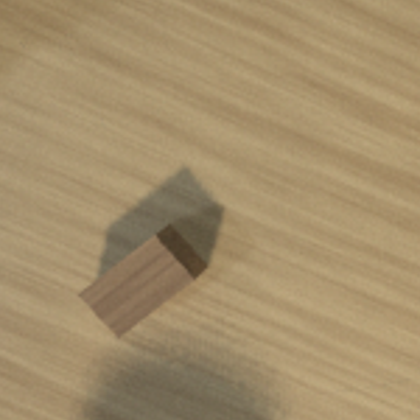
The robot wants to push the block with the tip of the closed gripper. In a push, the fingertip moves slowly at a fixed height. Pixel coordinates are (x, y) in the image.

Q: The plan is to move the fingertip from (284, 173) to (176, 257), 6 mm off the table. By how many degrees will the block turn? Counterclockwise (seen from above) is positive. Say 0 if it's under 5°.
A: 0
